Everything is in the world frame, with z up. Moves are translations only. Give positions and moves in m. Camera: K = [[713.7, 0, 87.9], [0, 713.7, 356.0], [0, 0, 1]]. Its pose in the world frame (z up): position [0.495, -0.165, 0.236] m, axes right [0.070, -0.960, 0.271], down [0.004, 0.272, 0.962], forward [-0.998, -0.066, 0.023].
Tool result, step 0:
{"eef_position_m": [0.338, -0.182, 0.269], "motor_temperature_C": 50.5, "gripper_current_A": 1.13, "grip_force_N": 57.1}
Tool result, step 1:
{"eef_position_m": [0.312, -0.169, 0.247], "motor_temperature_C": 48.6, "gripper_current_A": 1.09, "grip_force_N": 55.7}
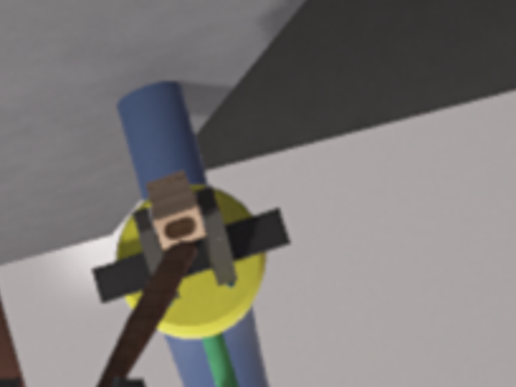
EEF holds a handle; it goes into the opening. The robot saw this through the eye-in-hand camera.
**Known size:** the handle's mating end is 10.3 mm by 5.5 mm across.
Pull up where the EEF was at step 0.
[0.338, -0.182, 0.269]

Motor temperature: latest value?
48.6 C

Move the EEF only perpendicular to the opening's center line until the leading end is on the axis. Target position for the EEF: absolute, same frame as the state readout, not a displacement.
[0.310, -0.170, 0.251]

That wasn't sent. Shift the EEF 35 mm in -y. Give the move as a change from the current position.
[0.000, -0.035, 0.000]
